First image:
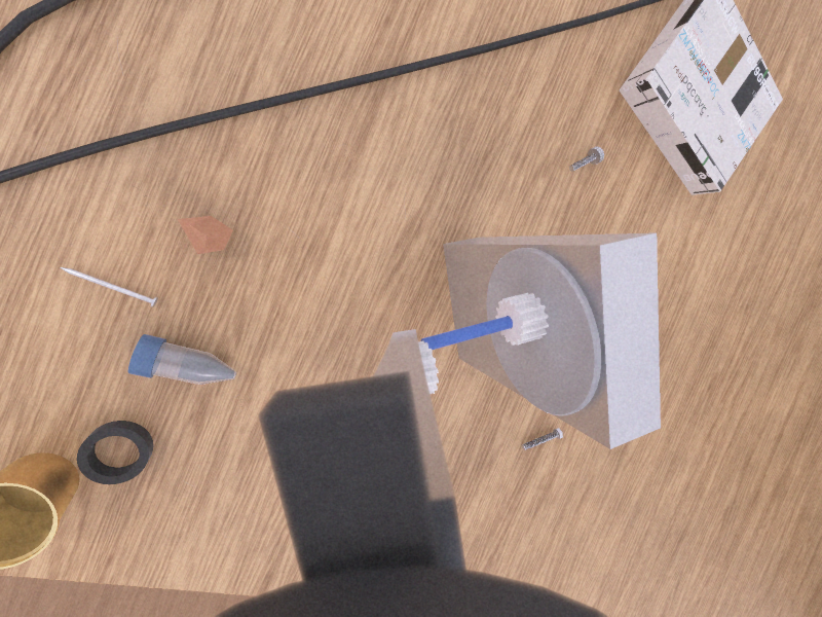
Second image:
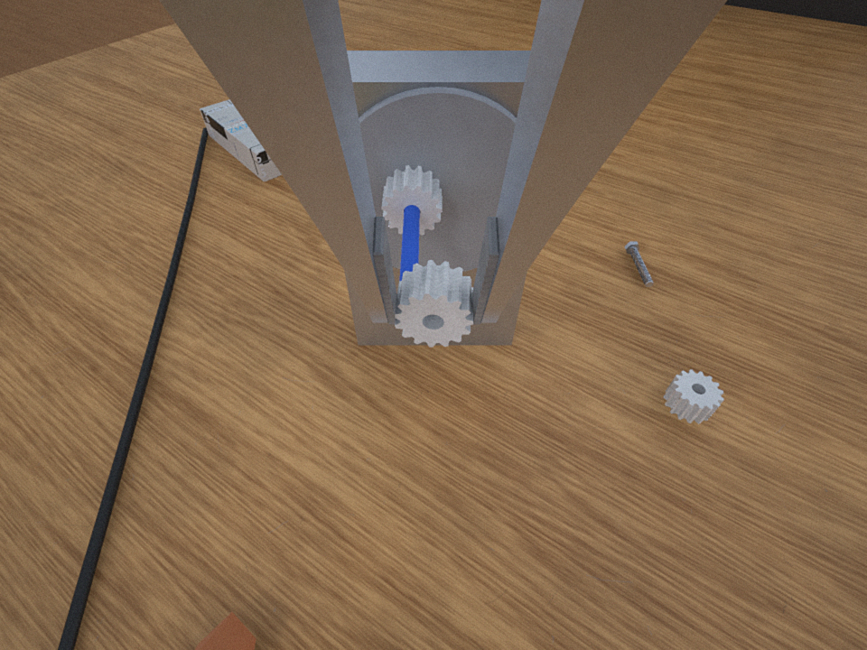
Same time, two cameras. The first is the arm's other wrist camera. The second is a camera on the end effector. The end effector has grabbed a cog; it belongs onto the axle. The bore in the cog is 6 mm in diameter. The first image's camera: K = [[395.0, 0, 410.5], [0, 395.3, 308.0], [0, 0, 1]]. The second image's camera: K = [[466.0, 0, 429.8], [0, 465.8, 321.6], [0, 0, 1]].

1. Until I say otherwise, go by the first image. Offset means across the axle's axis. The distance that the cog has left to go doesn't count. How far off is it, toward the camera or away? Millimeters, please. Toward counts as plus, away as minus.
+0.7 mm
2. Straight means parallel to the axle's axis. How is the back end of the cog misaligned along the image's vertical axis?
Tilted up
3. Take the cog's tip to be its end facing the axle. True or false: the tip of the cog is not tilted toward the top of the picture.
True
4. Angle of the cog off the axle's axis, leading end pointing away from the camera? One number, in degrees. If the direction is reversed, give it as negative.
2
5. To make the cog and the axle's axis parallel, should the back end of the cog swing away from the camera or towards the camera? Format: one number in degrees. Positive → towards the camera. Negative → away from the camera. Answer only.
-2
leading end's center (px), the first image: (427, 366)
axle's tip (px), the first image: (423, 345)
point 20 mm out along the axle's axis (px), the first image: (378, 357)
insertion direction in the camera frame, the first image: [0.93, -0.22, 0.30]
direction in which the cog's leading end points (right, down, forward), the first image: [0.93, -0.15, 0.32]
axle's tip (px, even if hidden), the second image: (408, 295)
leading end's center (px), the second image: (436, 288)
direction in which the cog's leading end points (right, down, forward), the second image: [0.07, -0.74, 0.66]
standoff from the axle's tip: 0.9 mm
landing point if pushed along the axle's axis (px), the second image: (436, 286)
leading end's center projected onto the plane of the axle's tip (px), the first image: (429, 366)
